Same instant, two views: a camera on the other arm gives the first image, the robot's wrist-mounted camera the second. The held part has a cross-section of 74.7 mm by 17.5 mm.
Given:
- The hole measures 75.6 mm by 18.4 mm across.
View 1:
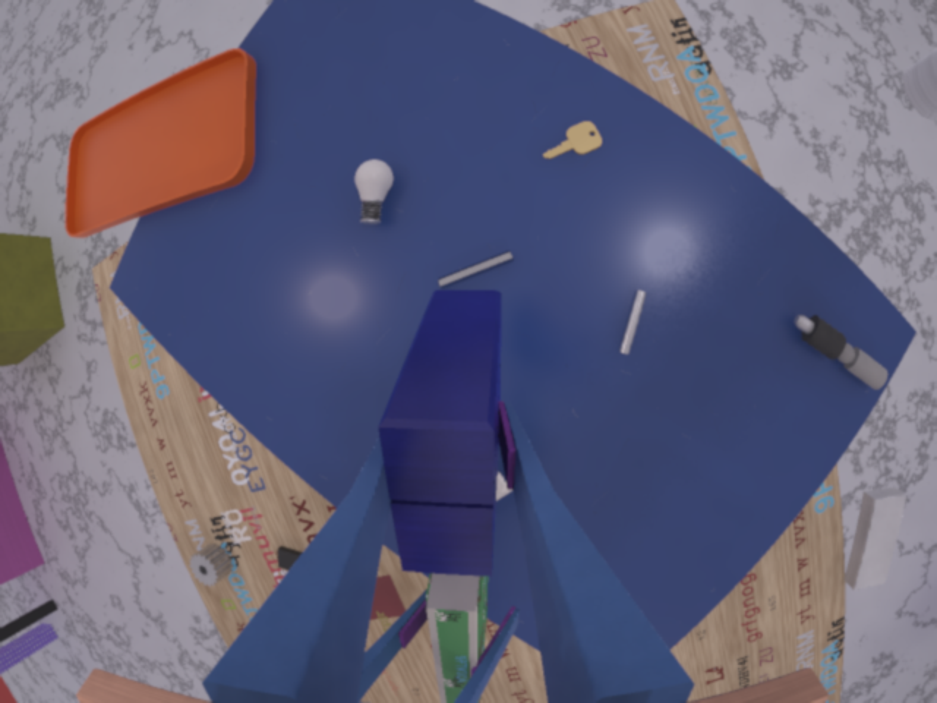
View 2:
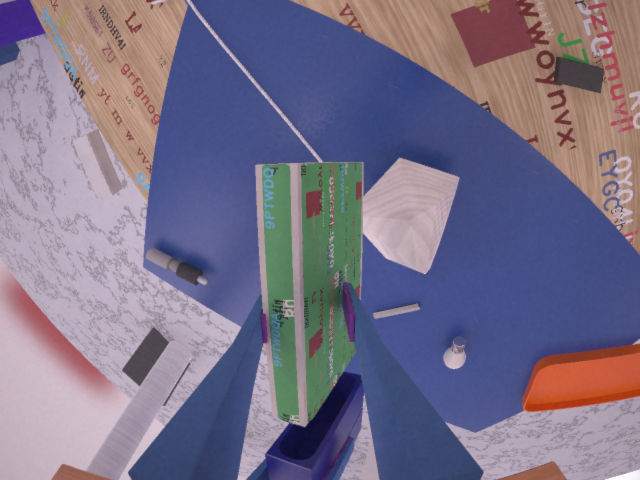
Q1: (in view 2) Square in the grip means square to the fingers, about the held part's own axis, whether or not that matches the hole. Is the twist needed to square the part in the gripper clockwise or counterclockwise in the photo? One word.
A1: counterclockwise
